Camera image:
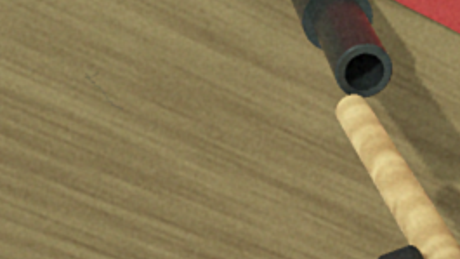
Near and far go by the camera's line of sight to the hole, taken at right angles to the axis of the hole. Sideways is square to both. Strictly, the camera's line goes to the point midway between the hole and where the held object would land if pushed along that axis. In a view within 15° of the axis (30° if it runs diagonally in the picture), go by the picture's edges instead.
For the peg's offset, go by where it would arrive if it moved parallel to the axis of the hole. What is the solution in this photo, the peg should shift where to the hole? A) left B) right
B

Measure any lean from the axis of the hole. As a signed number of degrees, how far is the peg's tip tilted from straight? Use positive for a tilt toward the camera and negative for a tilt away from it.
+2.3°

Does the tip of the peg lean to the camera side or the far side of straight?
It leans to the camera side, by 2.3°.

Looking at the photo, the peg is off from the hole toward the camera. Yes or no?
No

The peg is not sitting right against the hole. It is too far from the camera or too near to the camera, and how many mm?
Too far from the camera, by 4.9 mm.

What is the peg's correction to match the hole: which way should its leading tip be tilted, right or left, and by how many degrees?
Right, 3.7 degrees

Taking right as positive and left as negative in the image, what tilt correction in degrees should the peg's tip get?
3.7°
